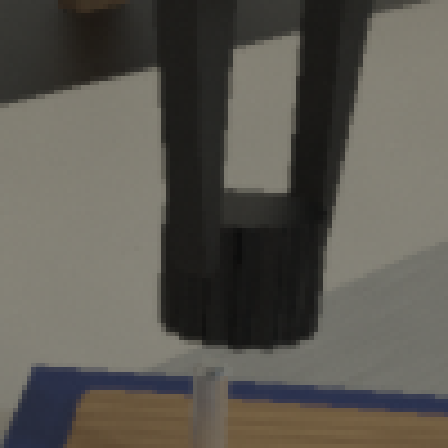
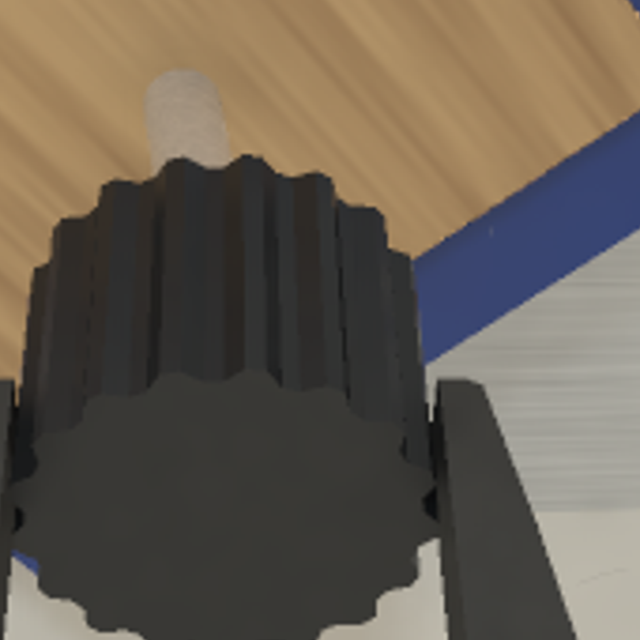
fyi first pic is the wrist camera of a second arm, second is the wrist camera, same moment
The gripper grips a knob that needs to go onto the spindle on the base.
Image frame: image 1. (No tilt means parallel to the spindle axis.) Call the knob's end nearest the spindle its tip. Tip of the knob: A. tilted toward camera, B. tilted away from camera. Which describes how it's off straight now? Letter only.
A
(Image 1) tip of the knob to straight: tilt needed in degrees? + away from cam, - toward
+8°
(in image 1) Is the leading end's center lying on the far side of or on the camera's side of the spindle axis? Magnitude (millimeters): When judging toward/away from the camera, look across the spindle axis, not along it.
Camera's side, 3 mm
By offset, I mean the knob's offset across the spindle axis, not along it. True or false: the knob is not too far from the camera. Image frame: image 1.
True
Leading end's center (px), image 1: (237, 323)
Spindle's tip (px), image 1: (212, 363)
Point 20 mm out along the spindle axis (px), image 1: (217, 273)
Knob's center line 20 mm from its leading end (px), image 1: (244, 224)
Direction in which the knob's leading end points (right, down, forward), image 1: [-0.03, 0.92, 0.39]
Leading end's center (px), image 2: (224, 308)
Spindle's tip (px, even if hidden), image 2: (212, 282)
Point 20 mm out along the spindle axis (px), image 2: (237, 433)
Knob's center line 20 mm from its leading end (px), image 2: (223, 491)
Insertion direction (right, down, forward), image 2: [-0.11, -0.64, 0.76]
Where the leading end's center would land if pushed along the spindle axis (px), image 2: (210, 229)
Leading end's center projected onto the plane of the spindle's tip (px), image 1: (233, 372)
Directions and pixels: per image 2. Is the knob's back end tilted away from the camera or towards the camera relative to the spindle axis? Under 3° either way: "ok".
Away
